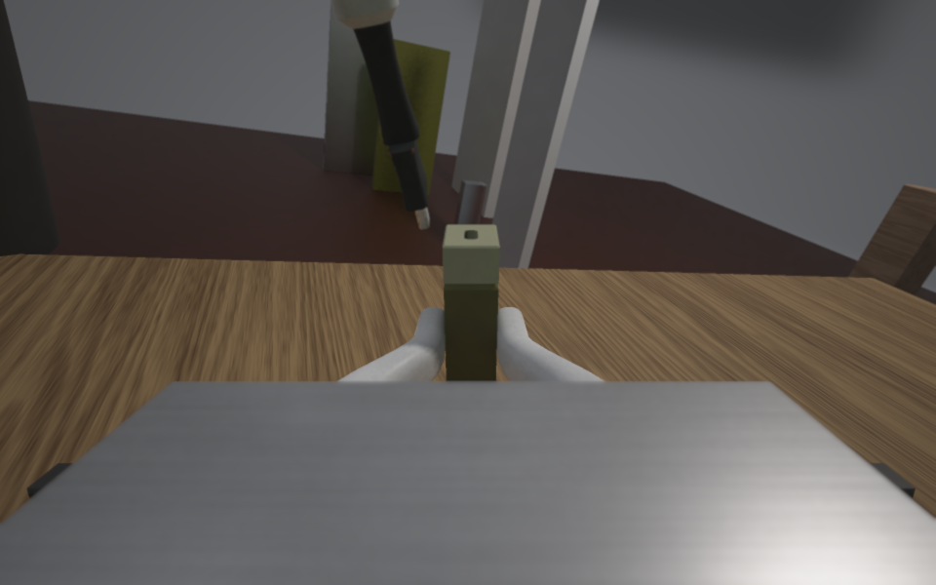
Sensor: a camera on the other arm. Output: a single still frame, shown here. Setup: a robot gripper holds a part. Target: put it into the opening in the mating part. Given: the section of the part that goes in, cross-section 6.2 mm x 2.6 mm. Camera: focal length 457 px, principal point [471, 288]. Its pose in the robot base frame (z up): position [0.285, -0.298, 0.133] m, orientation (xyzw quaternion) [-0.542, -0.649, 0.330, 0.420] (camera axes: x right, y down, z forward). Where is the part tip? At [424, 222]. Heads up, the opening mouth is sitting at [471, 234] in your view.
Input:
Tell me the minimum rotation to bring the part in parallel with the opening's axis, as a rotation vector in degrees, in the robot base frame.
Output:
[-8, -16, -3]
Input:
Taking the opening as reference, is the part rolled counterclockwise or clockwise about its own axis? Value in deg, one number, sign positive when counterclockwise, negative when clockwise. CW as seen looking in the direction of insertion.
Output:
4
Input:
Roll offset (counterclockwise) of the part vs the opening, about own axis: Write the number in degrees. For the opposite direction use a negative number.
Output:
4
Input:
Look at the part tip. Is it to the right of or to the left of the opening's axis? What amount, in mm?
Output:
left, 11.4 mm
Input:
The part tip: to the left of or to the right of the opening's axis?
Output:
left
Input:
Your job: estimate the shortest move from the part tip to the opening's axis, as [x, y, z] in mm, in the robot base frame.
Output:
[-0.5, 11.2, 2.1]
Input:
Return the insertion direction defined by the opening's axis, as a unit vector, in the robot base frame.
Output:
[0.00, 0.19, -0.98]
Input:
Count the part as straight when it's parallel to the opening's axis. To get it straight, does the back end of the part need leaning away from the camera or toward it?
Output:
Away from the camera
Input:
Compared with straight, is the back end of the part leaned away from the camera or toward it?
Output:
Toward the camera
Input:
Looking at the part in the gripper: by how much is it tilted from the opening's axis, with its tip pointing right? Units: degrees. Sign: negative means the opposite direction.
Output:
10
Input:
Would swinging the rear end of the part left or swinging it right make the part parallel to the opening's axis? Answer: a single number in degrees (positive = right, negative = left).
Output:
10
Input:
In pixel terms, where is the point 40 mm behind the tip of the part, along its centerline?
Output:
[377, 44]
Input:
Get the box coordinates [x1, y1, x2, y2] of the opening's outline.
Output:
[464, 230, 478, 239]
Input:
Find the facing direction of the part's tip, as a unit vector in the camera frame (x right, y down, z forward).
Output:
[0.15, 0.74, 0.65]
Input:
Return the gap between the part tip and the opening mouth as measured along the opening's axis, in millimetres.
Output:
3.0 mm
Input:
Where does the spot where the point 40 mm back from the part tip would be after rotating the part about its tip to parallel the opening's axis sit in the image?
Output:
[416, 36]
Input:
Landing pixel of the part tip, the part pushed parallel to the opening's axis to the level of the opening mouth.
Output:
[425, 234]
